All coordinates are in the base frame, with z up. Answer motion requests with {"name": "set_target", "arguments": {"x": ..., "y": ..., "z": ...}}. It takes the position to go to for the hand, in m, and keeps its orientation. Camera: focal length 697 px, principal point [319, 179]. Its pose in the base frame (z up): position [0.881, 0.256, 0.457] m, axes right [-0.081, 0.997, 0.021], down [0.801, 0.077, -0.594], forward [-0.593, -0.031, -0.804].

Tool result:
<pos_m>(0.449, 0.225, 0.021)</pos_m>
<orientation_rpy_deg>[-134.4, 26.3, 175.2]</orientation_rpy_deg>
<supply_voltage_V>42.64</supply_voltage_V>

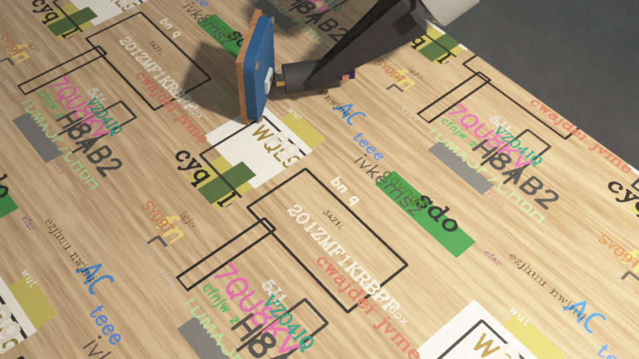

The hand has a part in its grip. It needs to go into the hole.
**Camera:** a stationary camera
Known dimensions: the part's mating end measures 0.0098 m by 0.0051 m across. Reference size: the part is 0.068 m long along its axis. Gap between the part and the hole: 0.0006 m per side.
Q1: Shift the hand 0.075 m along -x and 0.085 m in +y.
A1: {"name": "set_target", "arguments": {"x": 0.374, "y": 0.310, "z": 0.021}}
